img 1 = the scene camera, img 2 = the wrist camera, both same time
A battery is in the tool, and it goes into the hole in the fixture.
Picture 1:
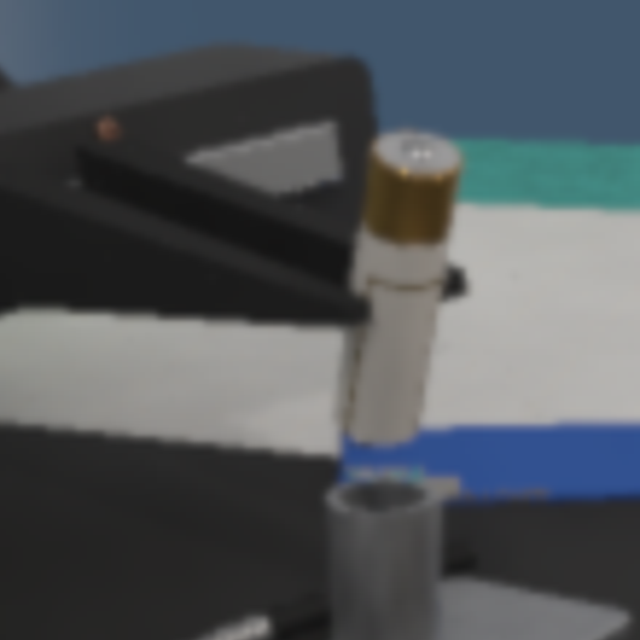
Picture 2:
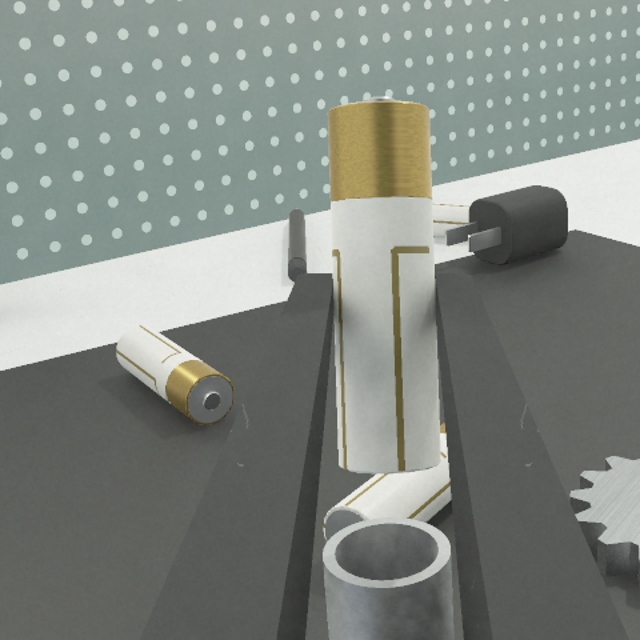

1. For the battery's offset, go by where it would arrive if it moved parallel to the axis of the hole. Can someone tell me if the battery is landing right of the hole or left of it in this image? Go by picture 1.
It's landing left of it.
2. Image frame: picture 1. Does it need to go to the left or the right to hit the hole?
right
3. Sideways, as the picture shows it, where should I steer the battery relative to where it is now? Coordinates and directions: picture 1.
Further right
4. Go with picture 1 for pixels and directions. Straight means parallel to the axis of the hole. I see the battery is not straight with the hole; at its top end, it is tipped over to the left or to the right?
It is tipped to the right.
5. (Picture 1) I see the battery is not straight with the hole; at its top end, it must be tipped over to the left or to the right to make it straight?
It must be tipped to the left.
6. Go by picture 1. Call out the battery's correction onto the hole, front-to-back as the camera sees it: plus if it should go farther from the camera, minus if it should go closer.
+1.1 mm
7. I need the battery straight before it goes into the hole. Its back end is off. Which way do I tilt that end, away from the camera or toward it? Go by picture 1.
Away from the camera.
